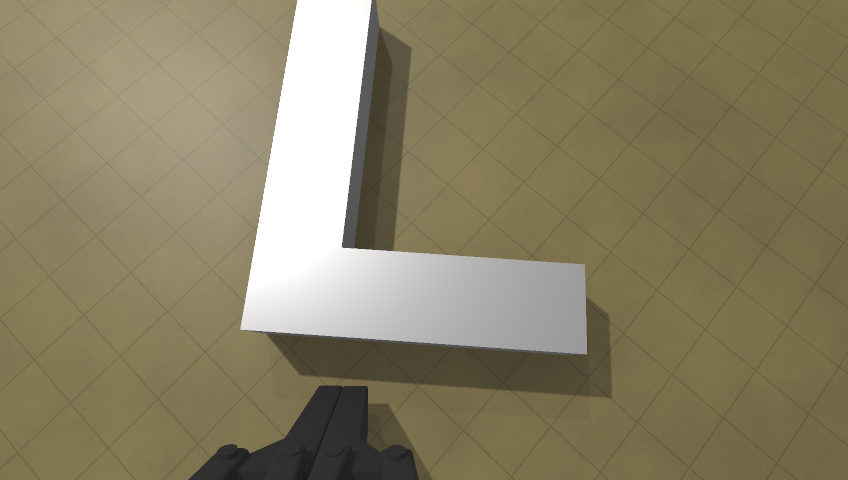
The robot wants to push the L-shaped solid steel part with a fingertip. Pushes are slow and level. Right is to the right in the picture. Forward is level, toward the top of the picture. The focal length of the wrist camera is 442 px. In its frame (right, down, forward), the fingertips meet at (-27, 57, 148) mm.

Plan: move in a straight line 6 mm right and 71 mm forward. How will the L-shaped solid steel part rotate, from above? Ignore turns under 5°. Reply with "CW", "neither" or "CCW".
neither

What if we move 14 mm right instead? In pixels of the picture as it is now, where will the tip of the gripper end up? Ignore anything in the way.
(385, 408)
